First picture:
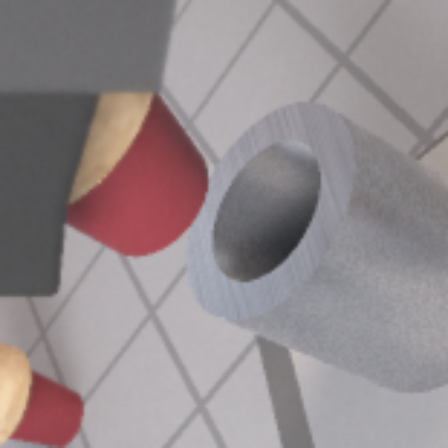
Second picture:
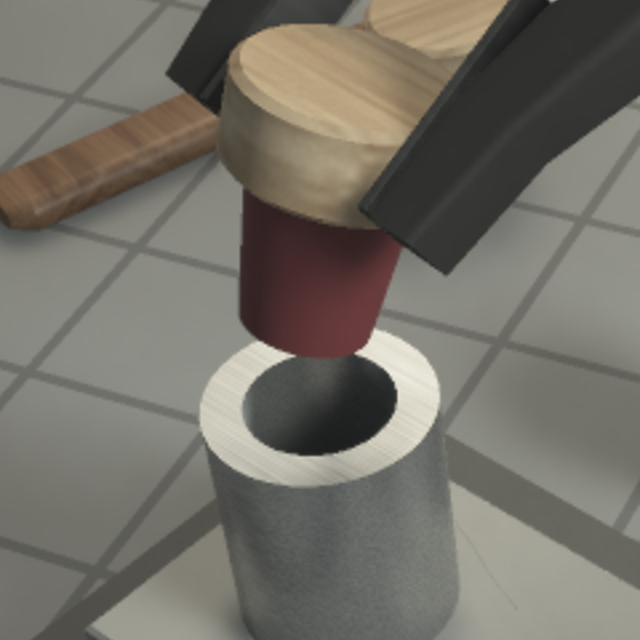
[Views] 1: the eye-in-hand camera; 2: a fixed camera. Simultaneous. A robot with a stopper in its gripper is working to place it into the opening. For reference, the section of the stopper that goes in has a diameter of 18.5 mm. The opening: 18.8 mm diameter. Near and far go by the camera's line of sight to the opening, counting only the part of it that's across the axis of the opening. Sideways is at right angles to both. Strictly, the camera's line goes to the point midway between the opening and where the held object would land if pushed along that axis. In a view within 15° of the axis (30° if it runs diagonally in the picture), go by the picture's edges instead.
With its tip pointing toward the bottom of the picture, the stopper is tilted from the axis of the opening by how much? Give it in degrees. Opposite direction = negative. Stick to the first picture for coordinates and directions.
+11
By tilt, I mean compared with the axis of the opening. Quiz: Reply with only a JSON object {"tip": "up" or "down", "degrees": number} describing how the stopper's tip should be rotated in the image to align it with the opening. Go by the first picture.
{"tip": "up", "degrees": 11}
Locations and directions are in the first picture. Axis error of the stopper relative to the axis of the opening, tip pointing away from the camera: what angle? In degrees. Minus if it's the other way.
+15
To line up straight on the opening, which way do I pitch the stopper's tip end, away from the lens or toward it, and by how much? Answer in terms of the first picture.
Toward the lens, 15°
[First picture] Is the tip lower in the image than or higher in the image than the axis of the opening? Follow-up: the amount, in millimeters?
lower, 4.4 mm
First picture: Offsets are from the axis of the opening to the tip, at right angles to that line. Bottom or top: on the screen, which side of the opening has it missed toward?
bottom
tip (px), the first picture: (152, 198)
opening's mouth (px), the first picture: (263, 211)
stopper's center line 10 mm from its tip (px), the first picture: (106, 157)
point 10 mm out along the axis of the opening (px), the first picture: (205, 182)
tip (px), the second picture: (305, 320)
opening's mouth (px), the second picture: (319, 402)
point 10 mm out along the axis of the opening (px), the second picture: (309, 338)
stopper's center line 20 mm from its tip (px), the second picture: (335, 165)
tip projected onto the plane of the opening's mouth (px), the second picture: (322, 427)
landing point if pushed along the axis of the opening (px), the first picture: (251, 245)
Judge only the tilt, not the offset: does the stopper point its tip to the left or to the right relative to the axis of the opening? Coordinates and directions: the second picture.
left
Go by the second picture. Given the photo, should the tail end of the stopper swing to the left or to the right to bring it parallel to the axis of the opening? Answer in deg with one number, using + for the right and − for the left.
-17
